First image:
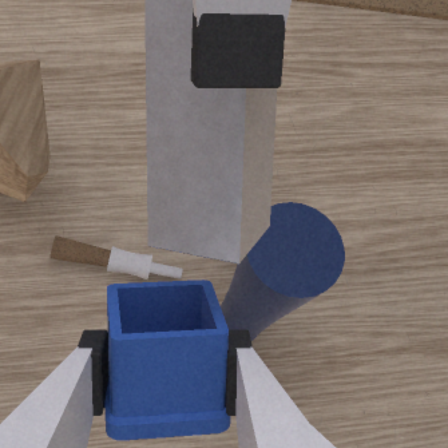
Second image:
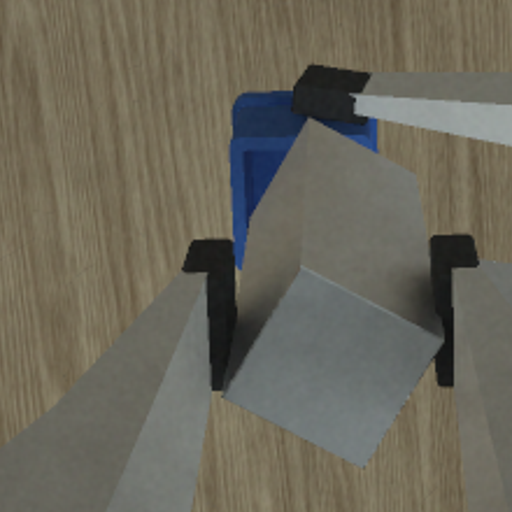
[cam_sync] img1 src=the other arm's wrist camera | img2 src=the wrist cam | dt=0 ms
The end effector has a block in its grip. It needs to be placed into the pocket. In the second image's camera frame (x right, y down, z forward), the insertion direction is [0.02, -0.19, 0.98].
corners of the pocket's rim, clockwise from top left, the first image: (117, 288), (202, 284), (217, 328), (121, 333)
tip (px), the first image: (210, 236)
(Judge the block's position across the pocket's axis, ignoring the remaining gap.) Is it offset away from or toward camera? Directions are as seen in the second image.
Toward
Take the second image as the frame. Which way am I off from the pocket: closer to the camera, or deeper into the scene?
Closer to the camera.
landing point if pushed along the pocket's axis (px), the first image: (207, 318)
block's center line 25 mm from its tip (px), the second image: (332, 254)
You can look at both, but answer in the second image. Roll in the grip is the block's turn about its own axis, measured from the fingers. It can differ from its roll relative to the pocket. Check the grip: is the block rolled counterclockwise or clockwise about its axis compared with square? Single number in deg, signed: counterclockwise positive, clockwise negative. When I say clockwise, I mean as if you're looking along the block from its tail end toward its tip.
-31
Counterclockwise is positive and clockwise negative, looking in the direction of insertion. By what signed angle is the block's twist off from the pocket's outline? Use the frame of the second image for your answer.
-31°
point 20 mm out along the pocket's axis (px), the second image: (298, 244)
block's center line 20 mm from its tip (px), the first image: (212, 153)
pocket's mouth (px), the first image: (164, 307)
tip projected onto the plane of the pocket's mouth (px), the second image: (333, 155)
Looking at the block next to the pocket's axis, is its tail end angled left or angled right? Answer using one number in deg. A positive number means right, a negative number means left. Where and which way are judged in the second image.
1
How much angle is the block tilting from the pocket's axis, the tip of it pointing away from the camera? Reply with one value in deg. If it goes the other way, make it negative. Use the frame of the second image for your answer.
-1
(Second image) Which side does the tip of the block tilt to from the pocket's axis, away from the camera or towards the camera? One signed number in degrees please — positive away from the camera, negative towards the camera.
-1
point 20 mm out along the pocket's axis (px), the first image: (165, 232)
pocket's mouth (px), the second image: (302, 203)
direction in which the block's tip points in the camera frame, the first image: [-0.01, 0.93, 0.37]
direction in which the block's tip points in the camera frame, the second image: [0.01, -0.21, 0.98]
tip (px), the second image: (332, 195)
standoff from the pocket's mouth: 22 mm
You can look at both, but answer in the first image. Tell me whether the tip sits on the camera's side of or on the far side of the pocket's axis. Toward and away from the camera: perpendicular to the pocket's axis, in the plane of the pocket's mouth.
camera's side
